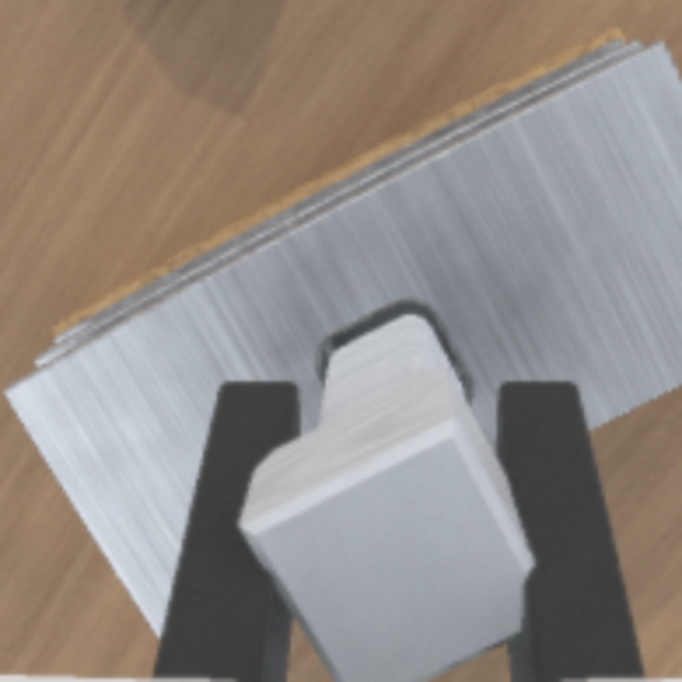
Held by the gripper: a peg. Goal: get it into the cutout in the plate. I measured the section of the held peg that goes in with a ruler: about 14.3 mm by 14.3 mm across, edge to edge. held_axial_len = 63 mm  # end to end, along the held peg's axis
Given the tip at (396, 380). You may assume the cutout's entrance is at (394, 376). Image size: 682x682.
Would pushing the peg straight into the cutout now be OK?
Yes. It's lined up and straight, so push it straight in.
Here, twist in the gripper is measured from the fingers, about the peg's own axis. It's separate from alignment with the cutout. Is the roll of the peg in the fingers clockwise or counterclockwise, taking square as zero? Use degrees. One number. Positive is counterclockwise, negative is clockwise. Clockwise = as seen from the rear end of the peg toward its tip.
28
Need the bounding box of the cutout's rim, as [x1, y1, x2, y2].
[308, 292, 479, 457]
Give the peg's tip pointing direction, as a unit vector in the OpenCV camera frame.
[-0.01, -0.29, 0.96]
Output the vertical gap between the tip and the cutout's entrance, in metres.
0.001 m
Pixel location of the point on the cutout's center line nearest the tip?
(394, 378)
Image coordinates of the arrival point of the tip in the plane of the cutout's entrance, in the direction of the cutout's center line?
(396, 379)
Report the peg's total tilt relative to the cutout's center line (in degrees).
0°
